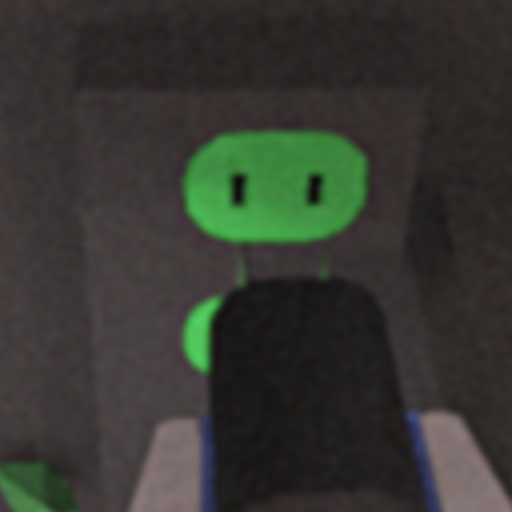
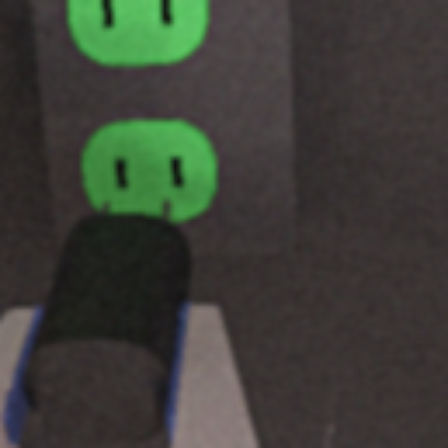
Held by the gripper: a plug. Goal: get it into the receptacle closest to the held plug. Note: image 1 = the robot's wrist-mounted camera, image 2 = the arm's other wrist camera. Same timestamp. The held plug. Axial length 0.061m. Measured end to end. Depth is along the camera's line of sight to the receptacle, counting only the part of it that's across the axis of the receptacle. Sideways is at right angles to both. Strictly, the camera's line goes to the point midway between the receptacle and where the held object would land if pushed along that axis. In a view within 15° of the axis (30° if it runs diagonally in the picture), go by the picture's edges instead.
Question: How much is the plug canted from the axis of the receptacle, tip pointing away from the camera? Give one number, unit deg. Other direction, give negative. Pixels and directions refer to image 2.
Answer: -8
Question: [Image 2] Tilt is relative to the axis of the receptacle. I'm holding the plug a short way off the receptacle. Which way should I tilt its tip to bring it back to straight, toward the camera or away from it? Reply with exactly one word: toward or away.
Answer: away
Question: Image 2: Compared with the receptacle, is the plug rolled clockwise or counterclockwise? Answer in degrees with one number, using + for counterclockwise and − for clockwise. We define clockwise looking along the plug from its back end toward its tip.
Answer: 0
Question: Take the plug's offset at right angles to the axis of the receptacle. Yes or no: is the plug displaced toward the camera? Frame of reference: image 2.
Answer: No
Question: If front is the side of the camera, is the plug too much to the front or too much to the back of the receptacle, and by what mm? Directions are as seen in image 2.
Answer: Too much to the back, 2.1 mm.
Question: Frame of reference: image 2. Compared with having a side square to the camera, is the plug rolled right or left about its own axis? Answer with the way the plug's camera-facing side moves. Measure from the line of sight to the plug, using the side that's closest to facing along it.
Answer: left
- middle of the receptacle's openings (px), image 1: (276, 190)
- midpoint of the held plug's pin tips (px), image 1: (285, 261)
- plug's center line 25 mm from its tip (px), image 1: (299, 368)
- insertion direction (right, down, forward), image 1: [0.00, -0.58, 0.81]
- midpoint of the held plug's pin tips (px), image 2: (138, 212)
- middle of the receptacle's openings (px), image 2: (148, 173)
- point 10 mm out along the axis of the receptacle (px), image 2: (143, 188)
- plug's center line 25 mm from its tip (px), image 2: (123, 279)
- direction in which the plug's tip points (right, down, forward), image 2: [0.00, -0.54, 0.84]
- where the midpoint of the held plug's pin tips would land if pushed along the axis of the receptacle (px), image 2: (149, 182)
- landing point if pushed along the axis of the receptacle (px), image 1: (277, 179)
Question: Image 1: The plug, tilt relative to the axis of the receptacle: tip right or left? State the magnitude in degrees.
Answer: 1 degree left
